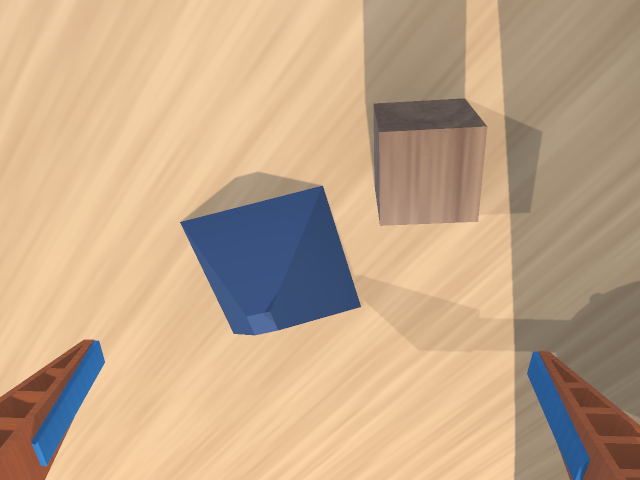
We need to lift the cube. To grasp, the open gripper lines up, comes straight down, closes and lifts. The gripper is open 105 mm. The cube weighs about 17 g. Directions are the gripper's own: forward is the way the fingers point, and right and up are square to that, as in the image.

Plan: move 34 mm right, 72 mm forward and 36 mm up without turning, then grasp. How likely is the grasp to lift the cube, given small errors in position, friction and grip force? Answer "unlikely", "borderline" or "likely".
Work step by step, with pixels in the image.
Open fingertips: (266, 123) and (585, 127)
Their height above the table: 7 mm
Way in: clear.
The fingers overlap it by 24 mm from their tips.
Width at the pads: 30 mm
Once gripped, the pads press on it head-on.
Weight: about 17 g
Center of mass: (423, 160), 9 mm horizontally from the middle of where it's gripped
The pads can hold that.
Answer: likely

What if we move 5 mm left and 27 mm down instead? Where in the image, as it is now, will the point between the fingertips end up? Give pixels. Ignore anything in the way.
(295, 431)
